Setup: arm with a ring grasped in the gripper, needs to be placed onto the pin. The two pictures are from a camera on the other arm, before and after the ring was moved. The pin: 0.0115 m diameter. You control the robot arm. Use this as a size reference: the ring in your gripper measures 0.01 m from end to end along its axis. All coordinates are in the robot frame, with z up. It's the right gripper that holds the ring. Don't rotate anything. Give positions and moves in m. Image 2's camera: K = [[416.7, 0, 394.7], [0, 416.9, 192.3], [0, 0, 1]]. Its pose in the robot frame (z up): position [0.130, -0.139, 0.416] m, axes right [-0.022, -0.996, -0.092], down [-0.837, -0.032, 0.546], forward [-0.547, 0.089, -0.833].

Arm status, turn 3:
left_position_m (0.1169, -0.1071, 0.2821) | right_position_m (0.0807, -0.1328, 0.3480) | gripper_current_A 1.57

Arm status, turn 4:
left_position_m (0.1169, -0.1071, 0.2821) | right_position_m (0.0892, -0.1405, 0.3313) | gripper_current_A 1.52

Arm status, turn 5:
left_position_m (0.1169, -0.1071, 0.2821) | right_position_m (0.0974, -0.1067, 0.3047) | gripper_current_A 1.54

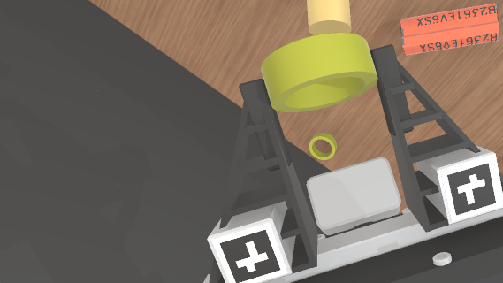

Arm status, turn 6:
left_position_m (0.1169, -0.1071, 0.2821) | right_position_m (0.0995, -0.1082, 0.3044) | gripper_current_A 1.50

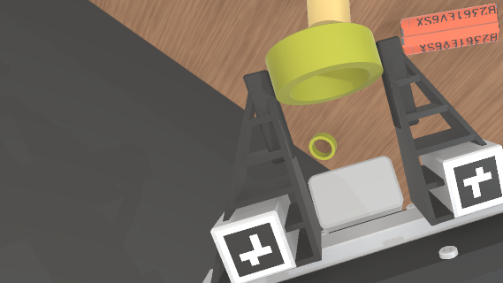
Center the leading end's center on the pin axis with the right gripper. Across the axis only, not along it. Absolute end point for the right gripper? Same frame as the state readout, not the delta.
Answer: (0.0994, -0.1112, 0.3038)
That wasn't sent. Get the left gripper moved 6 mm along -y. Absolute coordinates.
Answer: (0.1169, -0.1131, 0.2821)
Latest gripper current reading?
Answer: 1.50 A
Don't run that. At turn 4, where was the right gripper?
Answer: (0.0892, -0.1405, 0.3313)
